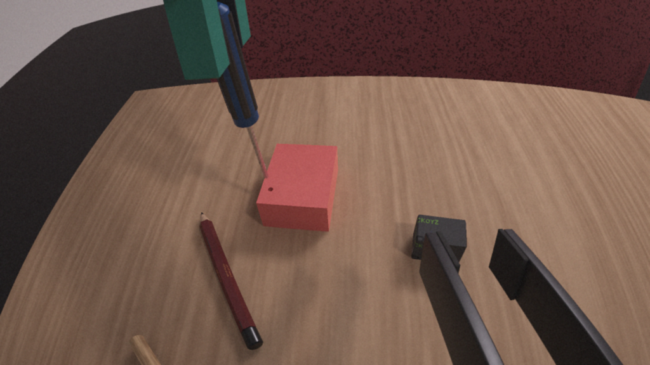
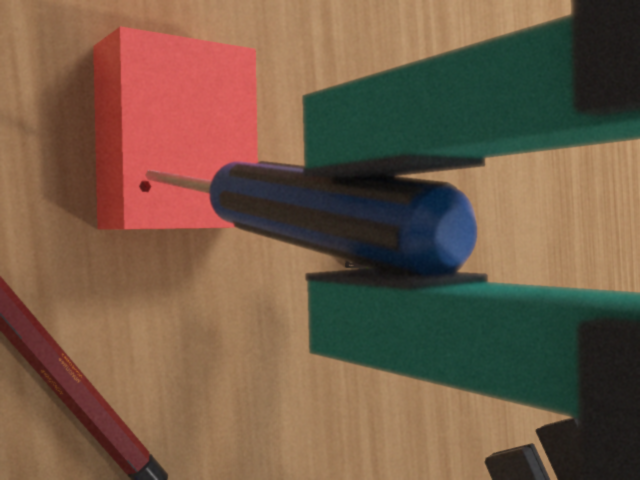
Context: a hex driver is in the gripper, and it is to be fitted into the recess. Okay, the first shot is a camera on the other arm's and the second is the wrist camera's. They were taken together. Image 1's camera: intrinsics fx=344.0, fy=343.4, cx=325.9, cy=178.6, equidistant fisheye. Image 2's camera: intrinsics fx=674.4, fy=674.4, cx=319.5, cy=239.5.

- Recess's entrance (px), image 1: [270, 189]
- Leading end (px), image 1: [266, 176]
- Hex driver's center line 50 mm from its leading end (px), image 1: [249, 128]
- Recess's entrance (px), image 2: [145, 186]
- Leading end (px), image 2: [150, 175]
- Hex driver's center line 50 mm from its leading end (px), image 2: [222, 189]
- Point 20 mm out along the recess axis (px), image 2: [169, 182]
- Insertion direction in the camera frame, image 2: [-0.59, 0.00, 0.81]
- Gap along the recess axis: 0.010 m
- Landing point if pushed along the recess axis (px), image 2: [138, 177]
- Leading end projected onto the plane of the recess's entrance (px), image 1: [268, 186]
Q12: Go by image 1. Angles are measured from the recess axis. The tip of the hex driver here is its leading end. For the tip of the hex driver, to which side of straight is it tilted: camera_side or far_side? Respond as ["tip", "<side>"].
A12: ["tip", "far_side"]
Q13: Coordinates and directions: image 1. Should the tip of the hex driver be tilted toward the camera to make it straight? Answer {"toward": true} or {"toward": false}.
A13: {"toward": true}
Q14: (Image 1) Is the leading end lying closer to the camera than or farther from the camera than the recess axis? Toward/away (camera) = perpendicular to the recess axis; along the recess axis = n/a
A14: Farther
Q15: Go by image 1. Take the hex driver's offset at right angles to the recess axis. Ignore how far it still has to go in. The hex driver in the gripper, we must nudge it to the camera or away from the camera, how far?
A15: To the camera, 4 mm.
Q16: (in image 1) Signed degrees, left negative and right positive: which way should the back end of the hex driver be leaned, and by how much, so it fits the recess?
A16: +4°
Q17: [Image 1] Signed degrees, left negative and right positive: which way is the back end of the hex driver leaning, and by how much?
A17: -4°
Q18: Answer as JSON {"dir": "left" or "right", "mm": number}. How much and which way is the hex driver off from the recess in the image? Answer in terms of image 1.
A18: {"dir": "left", "mm": 1}
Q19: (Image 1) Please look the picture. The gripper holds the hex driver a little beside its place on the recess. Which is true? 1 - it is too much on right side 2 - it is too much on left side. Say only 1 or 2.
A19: 2
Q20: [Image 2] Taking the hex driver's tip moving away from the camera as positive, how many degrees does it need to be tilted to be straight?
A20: -2°
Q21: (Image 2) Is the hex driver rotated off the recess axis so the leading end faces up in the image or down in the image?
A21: Up
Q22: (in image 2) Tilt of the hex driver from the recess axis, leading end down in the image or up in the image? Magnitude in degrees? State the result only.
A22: Up, 8 degrees
